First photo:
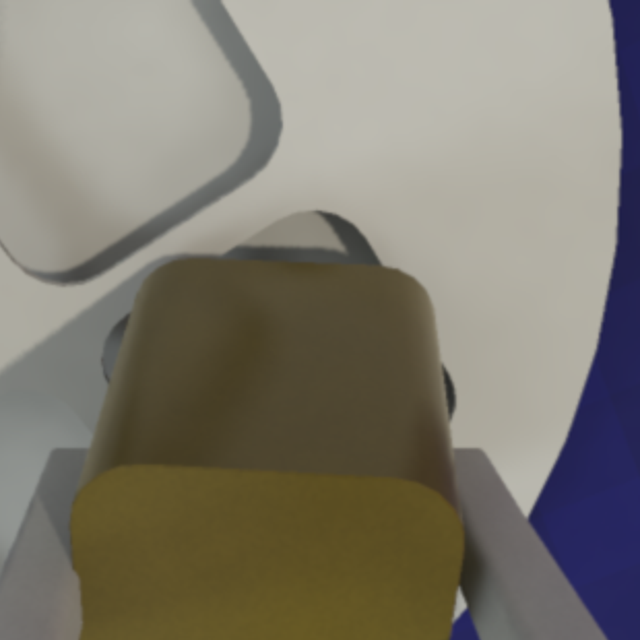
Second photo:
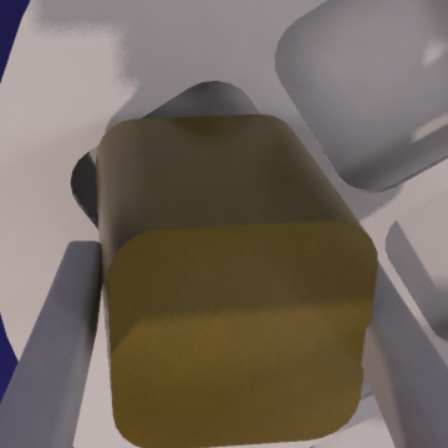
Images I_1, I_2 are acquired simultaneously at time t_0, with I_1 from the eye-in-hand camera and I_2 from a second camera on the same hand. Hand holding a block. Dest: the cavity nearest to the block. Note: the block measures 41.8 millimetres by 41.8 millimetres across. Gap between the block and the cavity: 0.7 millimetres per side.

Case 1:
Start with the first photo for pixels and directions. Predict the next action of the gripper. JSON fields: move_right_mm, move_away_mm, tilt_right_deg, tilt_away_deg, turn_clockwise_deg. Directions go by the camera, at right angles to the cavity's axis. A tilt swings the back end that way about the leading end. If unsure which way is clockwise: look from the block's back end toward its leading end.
{"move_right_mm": 0.4, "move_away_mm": 0.6, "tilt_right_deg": 6, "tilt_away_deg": -3, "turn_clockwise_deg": -34}
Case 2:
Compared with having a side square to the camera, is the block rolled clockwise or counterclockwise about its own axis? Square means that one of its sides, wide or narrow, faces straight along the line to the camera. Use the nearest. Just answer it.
Counterclockwise
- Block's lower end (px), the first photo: [279, 394]
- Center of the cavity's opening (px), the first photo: [280, 383]
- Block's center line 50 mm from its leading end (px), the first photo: [261, 619]
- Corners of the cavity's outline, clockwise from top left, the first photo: [77, 345], [333, 184], [477, 420], [235, 550]
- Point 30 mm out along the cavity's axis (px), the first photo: [294, 487]
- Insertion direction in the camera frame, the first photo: [0.01, -0.52, 0.85]
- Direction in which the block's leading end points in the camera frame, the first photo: [0.10, -0.57, 0.81]
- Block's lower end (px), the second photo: [196, 211]
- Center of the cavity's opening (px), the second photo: [193, 199]
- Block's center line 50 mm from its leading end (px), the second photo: [240, 339]
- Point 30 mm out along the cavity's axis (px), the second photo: [200, 273]
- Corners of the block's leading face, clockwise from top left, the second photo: [93, 119], [301, 112], [287, 291], [101, 302]
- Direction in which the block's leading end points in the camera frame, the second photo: [-0.10, -0.48, 0.87]
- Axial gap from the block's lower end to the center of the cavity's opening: 5 mm
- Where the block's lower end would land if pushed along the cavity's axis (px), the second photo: [196, 201]
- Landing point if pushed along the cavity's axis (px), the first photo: [277, 380]
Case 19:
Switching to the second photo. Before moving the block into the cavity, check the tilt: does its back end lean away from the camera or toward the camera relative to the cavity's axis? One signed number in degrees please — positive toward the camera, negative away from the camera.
+3
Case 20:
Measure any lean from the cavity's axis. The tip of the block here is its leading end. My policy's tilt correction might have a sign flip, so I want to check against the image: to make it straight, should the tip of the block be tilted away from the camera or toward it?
The tip should be tilted toward the camera.
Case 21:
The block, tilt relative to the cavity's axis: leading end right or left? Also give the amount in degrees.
Left, 6°
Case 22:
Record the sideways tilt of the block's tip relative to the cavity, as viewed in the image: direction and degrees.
Left, 6°
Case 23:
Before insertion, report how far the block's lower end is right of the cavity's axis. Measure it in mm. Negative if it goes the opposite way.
0
